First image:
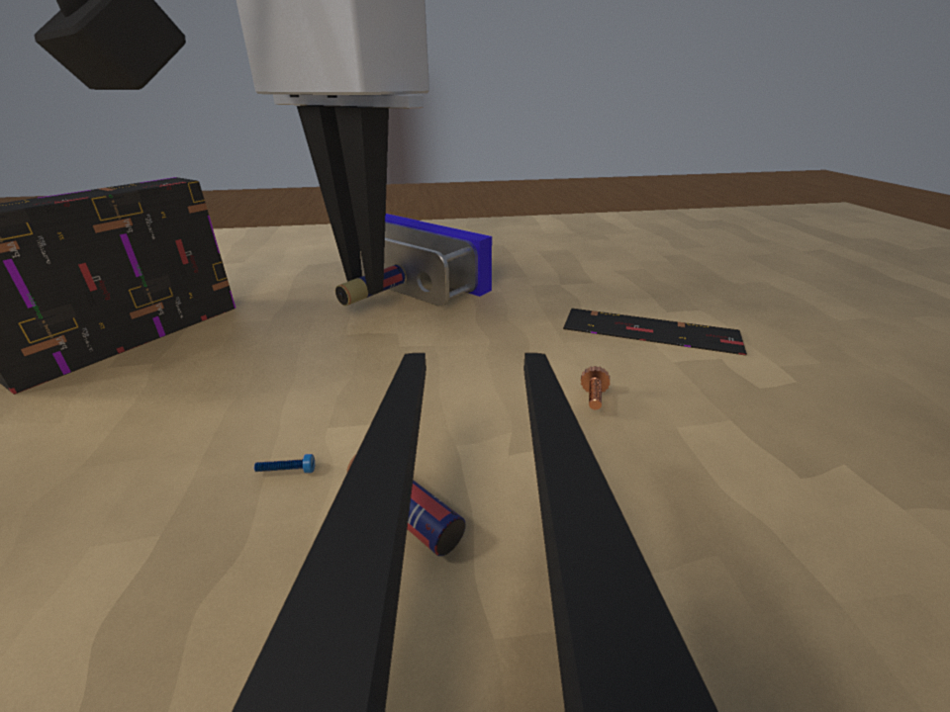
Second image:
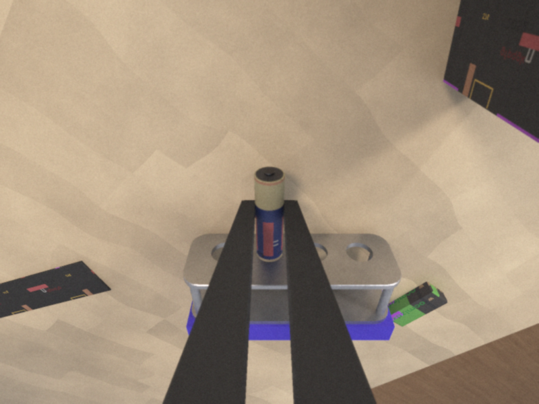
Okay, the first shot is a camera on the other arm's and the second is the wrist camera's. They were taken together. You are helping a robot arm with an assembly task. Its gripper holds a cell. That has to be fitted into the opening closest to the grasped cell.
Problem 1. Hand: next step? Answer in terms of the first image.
It's lined up and straight, so guide it straight in.
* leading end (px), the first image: (398, 274)
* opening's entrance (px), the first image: (399, 273)
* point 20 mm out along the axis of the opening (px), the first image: (378, 281)
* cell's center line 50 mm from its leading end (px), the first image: (341, 295)
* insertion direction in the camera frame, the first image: [0.63, -0.40, 0.67]
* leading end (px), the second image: (269, 250)
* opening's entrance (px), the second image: (269, 252)
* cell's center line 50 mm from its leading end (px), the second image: (269, 173)
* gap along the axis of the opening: 0.001 m
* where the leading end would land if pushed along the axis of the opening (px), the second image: (269, 251)
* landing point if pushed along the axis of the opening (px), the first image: (399, 273)
